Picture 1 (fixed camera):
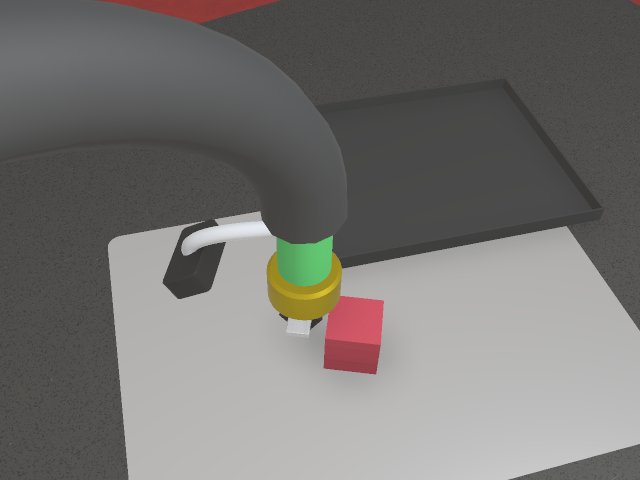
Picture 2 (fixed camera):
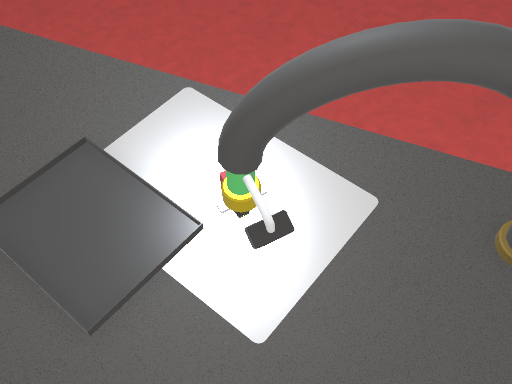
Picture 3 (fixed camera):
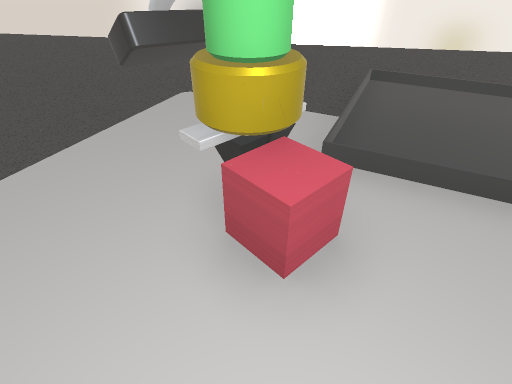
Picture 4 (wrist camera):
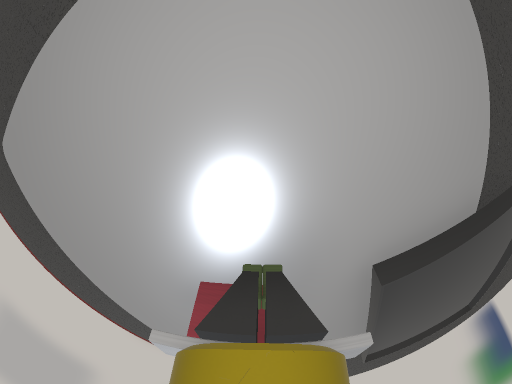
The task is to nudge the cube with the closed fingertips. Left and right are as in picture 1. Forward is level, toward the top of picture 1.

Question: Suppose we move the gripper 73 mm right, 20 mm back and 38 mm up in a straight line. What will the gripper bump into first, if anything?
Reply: The cube
